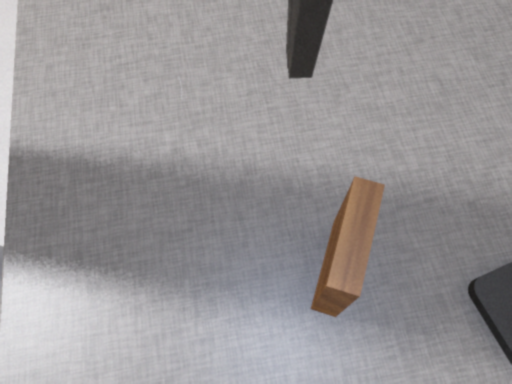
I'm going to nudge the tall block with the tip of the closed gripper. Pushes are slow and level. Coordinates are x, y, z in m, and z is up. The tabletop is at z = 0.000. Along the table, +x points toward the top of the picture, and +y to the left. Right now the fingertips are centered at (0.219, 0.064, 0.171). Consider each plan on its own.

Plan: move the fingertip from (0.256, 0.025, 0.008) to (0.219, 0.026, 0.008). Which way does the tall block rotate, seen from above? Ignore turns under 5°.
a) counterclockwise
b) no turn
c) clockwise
b

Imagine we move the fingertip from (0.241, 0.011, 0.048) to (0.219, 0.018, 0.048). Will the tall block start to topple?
No.
